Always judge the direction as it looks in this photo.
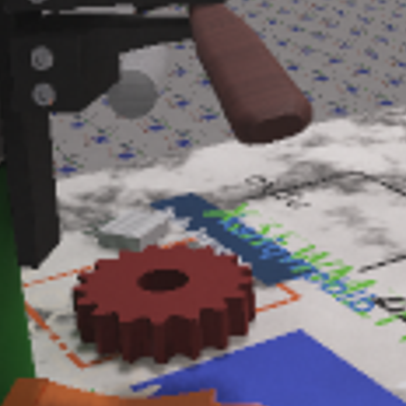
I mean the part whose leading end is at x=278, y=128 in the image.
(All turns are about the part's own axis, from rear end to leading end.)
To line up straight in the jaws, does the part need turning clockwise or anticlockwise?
clockwise
